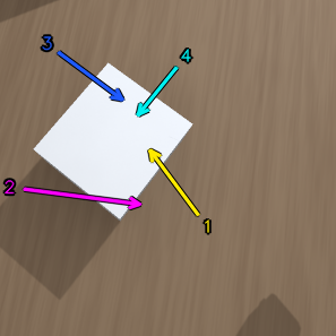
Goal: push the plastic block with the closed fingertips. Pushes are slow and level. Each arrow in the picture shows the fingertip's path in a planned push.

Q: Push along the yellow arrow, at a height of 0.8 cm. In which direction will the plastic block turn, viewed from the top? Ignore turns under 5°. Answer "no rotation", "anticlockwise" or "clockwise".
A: anticlockwise
